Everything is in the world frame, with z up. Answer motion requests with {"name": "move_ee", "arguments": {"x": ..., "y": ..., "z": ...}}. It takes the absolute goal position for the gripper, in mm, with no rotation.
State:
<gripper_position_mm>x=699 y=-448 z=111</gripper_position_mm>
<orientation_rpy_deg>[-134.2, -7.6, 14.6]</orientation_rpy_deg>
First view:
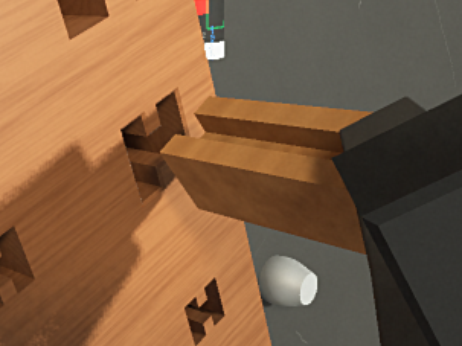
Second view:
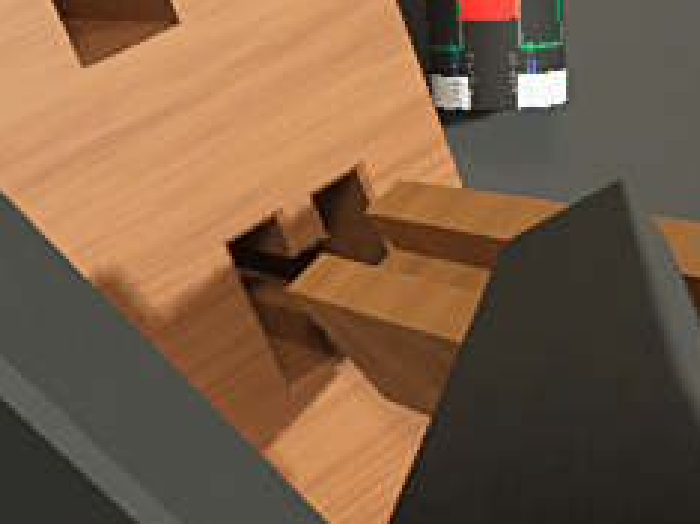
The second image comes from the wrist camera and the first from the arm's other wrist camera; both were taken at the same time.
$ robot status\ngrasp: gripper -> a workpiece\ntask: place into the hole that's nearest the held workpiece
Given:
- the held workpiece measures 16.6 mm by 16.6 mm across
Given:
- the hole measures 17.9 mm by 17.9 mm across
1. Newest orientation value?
[-134.2, -7.6, 14.6]

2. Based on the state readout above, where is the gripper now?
x=699 y=-448 z=111

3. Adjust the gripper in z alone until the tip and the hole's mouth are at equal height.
{"name": "move_ee", "arguments": {"x": 699, "y": -448, "z": 100}}

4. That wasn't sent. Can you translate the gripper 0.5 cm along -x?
{"name": "move_ee", "arguments": {"x": 694, "y": -448, "z": 111}}
